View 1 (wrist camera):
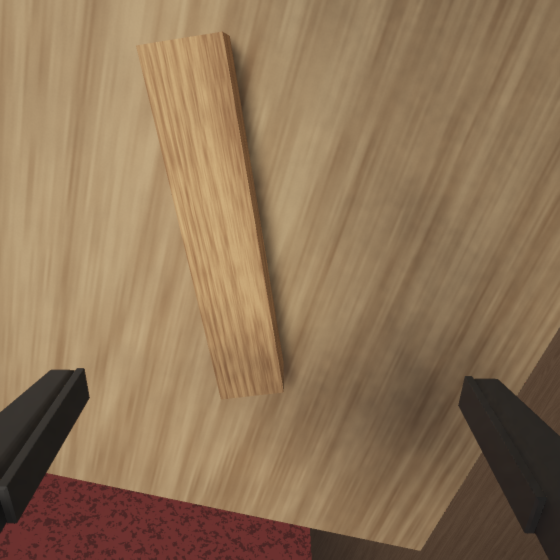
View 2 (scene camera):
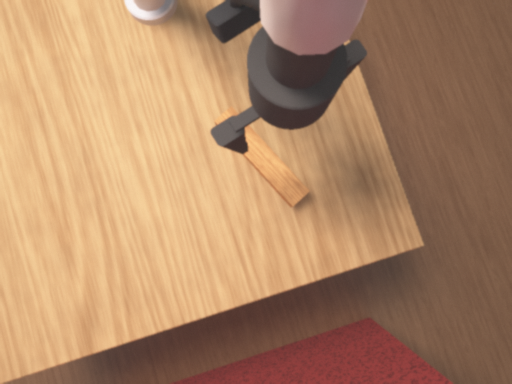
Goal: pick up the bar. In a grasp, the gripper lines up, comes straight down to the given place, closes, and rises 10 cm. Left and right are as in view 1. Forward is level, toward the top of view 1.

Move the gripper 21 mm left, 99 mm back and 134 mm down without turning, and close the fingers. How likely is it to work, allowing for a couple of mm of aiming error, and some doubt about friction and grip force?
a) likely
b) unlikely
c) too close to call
b

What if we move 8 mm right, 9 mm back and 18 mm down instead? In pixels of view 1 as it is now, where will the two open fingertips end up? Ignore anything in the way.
[136, 371] and [460, 378]

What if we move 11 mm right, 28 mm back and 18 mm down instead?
[153, 416] and [462, 423]

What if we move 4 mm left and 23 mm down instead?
[101, 339] and [424, 346]

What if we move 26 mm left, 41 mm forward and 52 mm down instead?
[50, 197] and [355, 205]

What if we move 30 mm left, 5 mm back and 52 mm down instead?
[63, 311] and [336, 317]

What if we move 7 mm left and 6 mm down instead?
[73, 369] and [431, 377]

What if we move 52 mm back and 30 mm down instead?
[139, 445] and [413, 450]

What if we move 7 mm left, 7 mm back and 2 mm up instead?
[63, 406] and [434, 413]
